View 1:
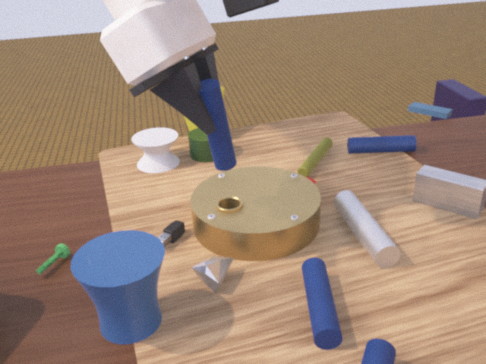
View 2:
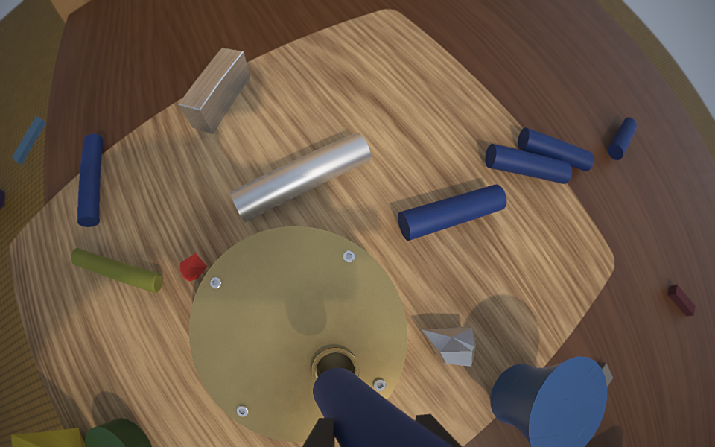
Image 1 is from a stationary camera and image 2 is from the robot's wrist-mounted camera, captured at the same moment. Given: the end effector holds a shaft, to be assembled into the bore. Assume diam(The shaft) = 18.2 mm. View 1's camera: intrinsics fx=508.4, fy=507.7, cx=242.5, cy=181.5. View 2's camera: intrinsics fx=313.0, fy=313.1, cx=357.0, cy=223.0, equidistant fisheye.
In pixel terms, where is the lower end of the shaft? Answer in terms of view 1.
(225, 164)

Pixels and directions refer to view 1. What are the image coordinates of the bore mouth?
(229, 202)

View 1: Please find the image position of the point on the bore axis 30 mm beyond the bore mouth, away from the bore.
(227, 171)

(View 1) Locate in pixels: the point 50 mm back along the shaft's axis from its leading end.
(213, 111)

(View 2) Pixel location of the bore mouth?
(335, 371)

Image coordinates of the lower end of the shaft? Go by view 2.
(337, 390)

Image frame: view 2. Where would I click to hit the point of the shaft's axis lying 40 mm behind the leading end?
(373, 432)

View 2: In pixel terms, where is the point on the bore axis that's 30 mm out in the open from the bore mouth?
(337, 383)

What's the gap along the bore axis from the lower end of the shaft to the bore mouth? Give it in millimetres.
36 mm

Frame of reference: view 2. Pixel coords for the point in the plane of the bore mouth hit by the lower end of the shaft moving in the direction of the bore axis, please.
(335, 373)

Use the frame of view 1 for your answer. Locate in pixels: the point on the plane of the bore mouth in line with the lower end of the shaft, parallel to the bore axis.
(228, 202)

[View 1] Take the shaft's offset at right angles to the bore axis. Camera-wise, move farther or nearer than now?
Nearer

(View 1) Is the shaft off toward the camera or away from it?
away

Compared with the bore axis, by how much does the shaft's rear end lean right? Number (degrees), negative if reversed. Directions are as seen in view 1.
-8

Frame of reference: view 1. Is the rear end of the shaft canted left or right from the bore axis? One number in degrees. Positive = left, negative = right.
8

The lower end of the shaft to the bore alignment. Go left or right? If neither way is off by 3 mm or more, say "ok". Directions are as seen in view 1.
ok

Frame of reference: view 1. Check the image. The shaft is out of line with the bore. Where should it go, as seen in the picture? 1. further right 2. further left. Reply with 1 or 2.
1

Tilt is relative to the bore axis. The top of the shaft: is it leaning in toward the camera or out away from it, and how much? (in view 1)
In toward the camera, 10 degrees

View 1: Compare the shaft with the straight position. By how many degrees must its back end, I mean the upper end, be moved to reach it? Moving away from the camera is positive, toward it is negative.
+10°

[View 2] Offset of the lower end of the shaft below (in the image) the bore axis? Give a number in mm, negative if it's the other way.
1

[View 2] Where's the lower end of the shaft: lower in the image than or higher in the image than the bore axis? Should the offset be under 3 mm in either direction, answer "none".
none

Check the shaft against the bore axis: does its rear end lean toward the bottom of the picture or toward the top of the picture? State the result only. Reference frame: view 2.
Down
